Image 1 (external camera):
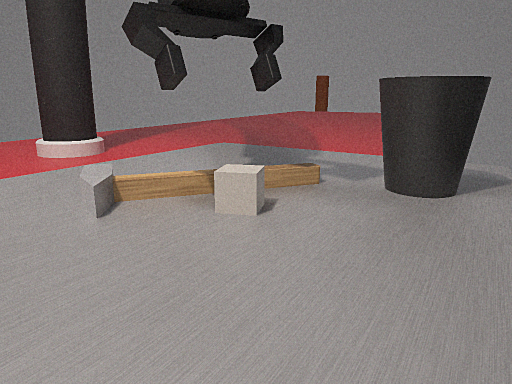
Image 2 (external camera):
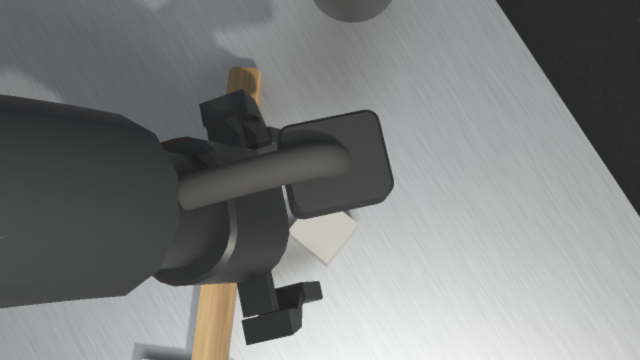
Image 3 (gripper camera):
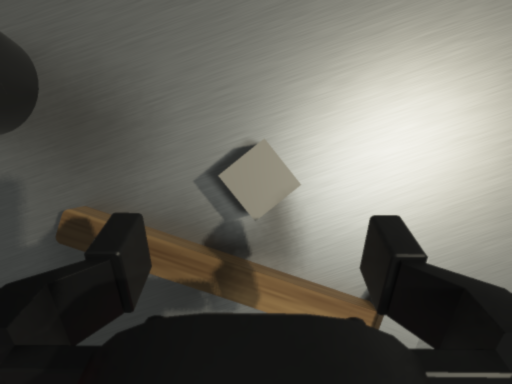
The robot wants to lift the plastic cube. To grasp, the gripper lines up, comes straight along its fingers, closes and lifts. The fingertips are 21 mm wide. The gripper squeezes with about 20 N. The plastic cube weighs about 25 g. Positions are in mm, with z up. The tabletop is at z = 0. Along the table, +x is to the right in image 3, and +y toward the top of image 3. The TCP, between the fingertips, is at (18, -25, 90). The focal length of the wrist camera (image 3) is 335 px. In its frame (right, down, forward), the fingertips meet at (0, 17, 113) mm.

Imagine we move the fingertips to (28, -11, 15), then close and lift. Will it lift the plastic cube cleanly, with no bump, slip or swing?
Yes.

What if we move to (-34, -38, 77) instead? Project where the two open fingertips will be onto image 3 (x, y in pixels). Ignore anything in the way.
(23, 267) and (215, 269)

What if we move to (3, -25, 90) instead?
(102, 241) and (317, 243)
